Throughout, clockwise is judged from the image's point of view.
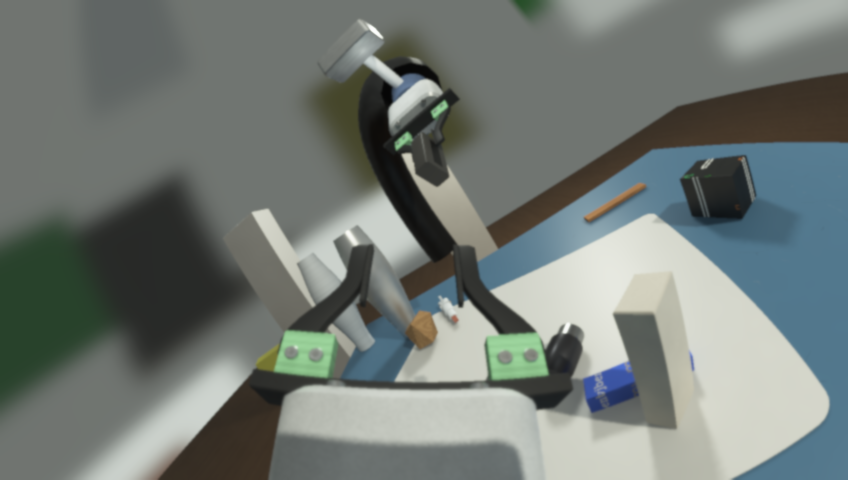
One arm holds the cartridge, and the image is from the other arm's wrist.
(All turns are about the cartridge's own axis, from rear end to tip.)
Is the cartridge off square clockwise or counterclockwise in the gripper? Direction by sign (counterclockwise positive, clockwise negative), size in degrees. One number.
8
